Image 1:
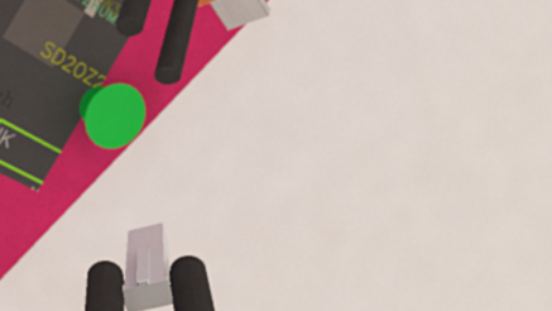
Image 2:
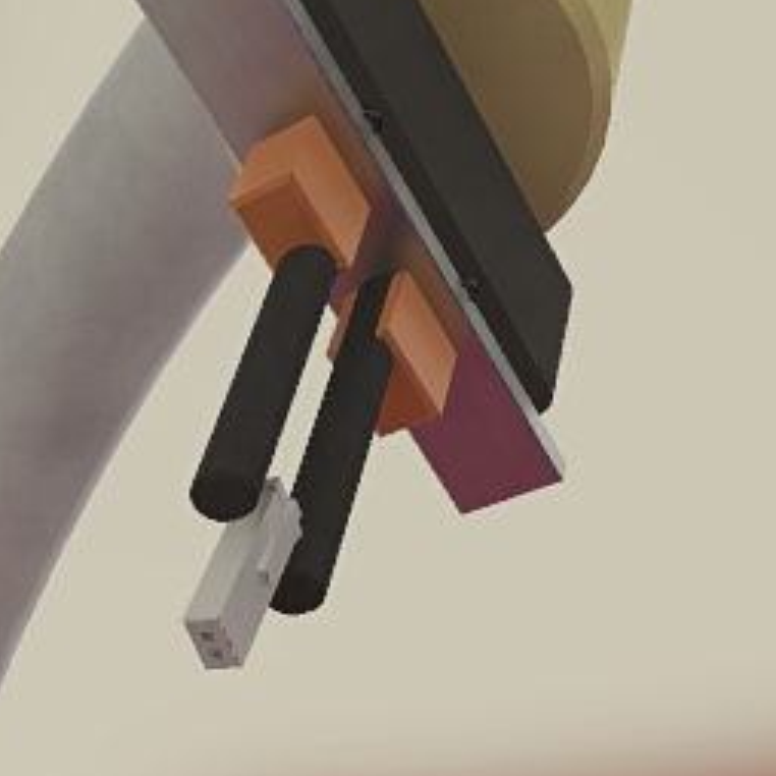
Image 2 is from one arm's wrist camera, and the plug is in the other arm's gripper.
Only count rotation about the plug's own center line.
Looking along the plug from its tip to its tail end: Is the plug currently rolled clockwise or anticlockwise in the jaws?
clockwise
